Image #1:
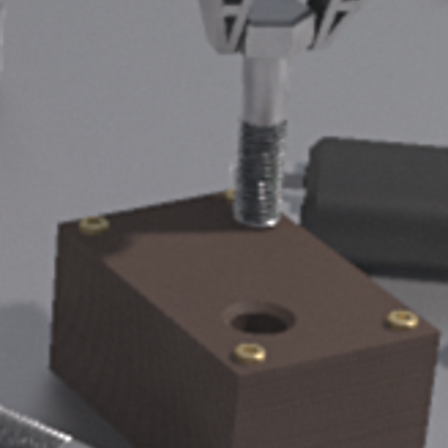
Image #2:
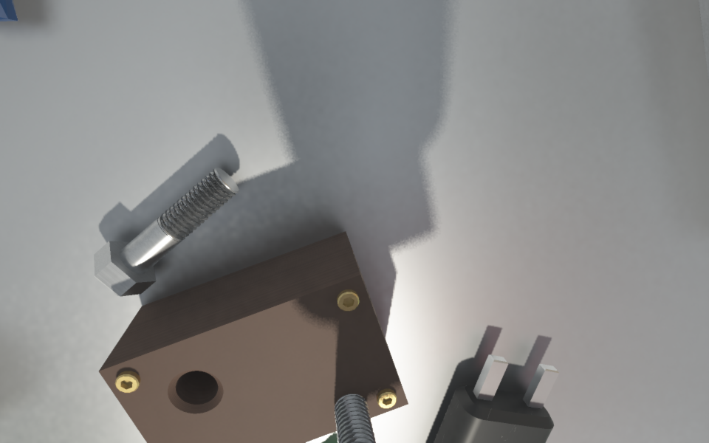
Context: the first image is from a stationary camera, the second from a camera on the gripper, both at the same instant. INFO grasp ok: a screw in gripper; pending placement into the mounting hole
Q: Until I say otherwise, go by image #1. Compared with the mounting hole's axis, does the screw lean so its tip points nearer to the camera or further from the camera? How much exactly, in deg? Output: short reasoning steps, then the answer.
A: Tip at (256,217)
30 mm back along its center line: (265,83)
If it were straight, that would be at (270,82)
The difference has a component of 1.2 px nearer to the camera
At about 1.94 px/mm, that's 1.2 / 1.94 = 0.6 mm
Its back end leans asin(0.6 / 30) = 1° that way, so its tip points further from the camera
Answer: further, 1 degree
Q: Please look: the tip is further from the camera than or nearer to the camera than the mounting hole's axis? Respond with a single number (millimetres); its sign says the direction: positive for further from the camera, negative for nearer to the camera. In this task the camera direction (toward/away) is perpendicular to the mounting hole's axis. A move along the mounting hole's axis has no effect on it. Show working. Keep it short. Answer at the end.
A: Image #1: tip at (256,217), mounting hole at (259,317)
Image #2: tip at (350,406), mounting hole at (195,392)
Let g be the gap along the axis, d the offset away from image #1's camera, and s the offset to the right in image #1
s ≈ -2.6 mm
In image #1 it looks 20.7 mm out along the axis: 0.89 g + 0.45 d = 20.7
In image #2 it looks 43.2 mm across the axis (right is positive): 1.0 d + 0.08 s = 43.2
Solving: g = 1.3 mm, d = 43.4 mm
Answer: 43.4
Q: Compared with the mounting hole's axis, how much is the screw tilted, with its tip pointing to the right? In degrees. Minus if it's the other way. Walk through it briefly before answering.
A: Tip at (256,217)
30 mm back along its center line: (265,83)
If it were straight, that would be at (270,82)
The difference has a component of 4.8 px to the left
At about 4.96 px/mm, that's 4.8 / 4.96 = 1.0 mm
Its back end leans asin(1.0 / 30) = 2° that way, so its tip points to the right
Answer: 2
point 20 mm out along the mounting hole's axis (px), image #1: (268,225)
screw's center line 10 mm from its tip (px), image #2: (355,432)
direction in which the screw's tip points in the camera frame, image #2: [-0.12, -0.28, 0.95]
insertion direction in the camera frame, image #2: [-0.13, -0.31, 0.94]
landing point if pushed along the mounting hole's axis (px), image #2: (350,404)
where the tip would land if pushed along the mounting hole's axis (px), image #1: (256,222)
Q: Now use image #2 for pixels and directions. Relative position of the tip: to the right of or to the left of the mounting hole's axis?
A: right
